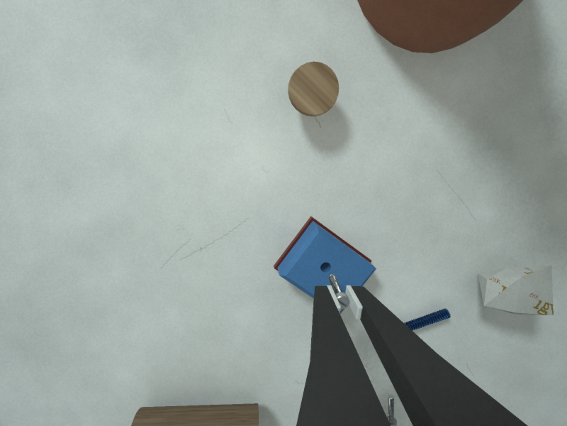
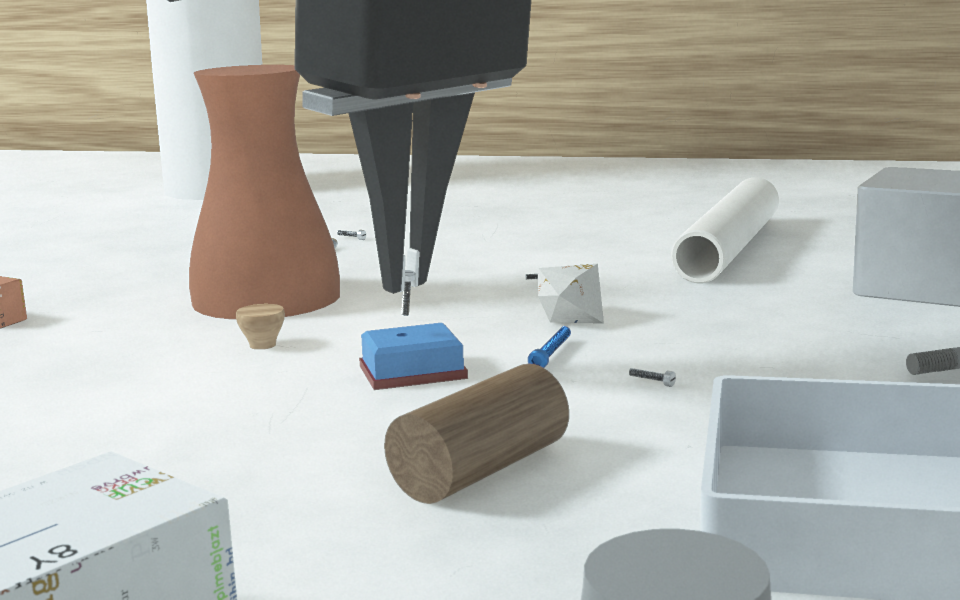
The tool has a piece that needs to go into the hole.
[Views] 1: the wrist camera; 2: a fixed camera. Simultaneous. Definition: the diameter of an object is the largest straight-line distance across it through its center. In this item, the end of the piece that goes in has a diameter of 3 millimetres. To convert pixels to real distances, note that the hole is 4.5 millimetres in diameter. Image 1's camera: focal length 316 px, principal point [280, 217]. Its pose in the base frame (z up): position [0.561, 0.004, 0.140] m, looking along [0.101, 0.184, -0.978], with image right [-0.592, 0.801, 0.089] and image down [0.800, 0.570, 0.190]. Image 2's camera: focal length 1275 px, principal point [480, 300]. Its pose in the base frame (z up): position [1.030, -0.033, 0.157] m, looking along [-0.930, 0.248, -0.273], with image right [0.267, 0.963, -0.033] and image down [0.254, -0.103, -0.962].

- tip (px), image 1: [332, 277]
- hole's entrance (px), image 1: [325, 267]
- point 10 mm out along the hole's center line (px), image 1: [331, 276]
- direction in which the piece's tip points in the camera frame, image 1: [-0.05, -0.36, 0.93]
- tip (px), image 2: [405, 314]
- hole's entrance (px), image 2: [402, 334]
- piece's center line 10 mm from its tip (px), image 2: [406, 290]
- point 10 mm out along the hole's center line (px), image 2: [400, 309]
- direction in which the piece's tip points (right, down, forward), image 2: [-0.08, 0.91, 0.40]
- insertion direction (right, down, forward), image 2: [0.03, 0.96, 0.27]
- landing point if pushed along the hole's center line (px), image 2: [406, 334]
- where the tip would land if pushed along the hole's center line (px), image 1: [327, 270]

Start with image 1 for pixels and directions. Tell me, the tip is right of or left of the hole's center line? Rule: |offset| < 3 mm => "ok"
ok

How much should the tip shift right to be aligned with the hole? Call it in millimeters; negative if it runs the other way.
-0.8

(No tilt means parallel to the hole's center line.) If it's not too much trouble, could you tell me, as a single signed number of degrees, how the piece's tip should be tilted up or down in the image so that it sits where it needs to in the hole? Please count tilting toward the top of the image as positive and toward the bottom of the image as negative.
-10°

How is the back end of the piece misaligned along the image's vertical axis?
Tilted down

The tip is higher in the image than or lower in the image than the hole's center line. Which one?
lower

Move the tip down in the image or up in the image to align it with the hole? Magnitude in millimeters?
1.3 mm up

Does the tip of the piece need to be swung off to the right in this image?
No.
